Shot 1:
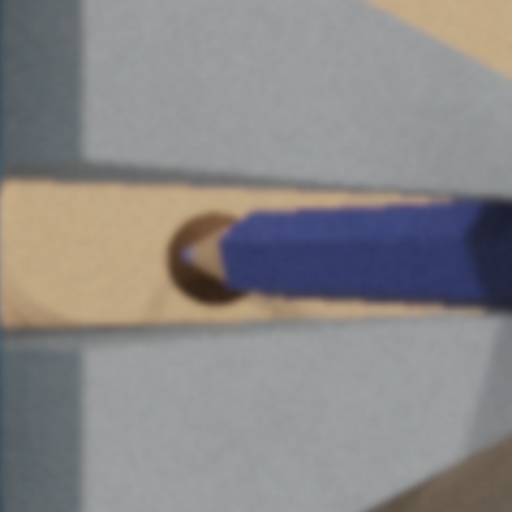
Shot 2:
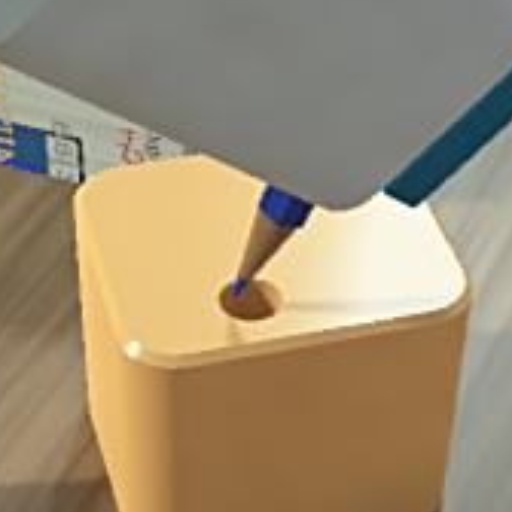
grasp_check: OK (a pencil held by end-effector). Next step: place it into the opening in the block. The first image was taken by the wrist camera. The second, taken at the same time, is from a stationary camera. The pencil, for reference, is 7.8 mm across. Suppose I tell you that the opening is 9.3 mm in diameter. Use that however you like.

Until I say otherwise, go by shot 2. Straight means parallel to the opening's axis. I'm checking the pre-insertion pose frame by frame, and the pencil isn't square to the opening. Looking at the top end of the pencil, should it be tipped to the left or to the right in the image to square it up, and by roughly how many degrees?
To the left, about 22°
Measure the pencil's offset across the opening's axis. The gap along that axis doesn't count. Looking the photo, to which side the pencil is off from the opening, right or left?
Left
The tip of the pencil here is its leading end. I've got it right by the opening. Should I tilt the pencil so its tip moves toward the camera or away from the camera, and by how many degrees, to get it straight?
Tip toward the camera, 3°
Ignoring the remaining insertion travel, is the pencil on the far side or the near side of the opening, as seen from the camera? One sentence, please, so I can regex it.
It is on the near side.
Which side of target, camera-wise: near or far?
Near.
